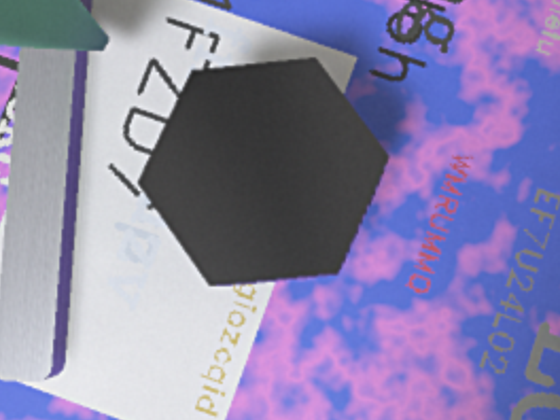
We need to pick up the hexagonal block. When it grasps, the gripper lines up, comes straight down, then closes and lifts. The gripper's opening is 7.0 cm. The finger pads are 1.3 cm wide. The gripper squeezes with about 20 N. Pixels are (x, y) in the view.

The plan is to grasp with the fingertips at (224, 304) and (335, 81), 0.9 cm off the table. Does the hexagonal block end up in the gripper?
Yes.
